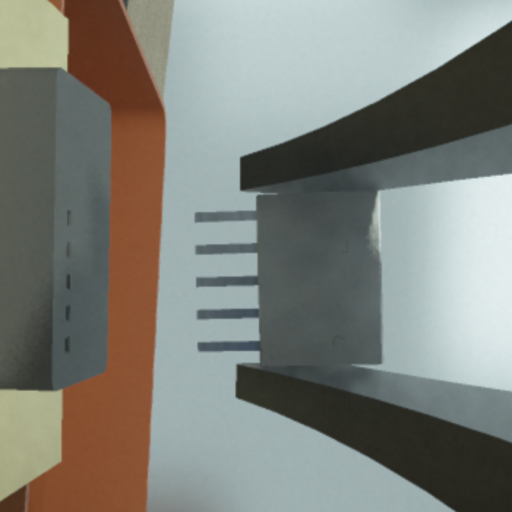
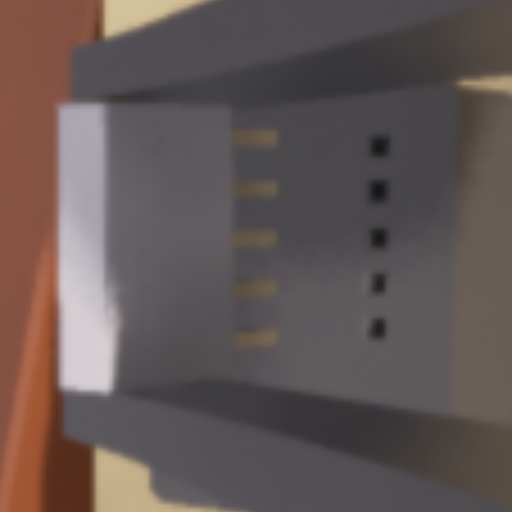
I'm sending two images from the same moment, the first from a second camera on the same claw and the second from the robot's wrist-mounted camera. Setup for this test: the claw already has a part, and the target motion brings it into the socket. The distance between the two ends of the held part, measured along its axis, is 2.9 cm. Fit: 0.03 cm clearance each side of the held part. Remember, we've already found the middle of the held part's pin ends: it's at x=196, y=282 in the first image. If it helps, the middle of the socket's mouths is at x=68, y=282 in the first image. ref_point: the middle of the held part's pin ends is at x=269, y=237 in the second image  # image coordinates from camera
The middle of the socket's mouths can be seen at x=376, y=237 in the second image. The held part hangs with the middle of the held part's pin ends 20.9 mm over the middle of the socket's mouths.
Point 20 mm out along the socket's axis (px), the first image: x=191, y=284
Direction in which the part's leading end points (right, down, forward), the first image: [-0.99, 0.02, 0.15]
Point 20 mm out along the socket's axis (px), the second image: x=268, y=234
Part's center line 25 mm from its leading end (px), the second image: x=107, y=246
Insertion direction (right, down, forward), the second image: [0.72, 0.00, 0.70]
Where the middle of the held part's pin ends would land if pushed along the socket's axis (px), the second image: x=383, y=240
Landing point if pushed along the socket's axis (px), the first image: x=67, y=279
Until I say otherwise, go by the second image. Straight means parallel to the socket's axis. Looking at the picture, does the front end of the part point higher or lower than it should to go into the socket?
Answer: higher
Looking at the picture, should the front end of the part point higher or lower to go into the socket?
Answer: lower
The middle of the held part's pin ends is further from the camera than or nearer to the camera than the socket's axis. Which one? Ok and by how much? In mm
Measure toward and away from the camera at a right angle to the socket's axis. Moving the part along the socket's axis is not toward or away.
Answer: Nearer, 0.9 mm
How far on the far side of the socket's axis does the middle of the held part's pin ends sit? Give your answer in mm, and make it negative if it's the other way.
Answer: -0.9
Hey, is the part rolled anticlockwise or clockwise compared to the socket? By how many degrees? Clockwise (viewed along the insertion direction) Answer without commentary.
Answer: 0°
